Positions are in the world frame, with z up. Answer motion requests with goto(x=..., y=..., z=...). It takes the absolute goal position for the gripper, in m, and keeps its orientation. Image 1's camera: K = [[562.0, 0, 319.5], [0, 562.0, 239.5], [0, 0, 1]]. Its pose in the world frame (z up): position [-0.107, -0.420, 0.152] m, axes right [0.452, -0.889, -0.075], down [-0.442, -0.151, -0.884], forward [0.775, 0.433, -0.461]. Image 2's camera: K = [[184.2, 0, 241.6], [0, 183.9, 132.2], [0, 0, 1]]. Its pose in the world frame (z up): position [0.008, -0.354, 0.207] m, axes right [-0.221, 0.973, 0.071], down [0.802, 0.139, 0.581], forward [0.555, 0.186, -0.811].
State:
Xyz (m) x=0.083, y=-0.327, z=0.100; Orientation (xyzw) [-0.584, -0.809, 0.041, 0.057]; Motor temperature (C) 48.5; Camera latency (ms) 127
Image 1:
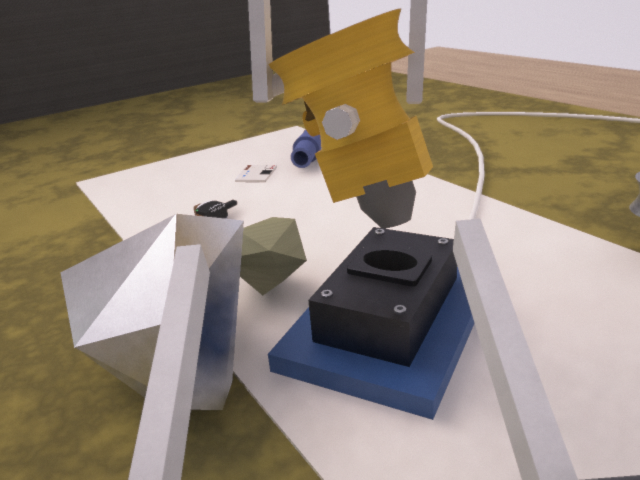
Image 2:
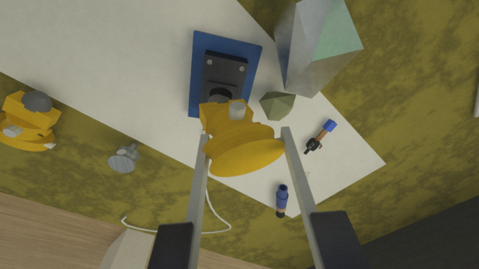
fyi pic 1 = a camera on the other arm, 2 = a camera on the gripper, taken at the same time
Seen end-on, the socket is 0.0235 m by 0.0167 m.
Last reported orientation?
[-0.584, -0.809, 0.041, 0.057]

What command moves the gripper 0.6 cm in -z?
goto(x=0.083, y=-0.327, z=0.094)

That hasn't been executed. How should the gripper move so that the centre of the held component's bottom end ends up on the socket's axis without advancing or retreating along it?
goto(x=0.088, y=-0.322, z=0.100)
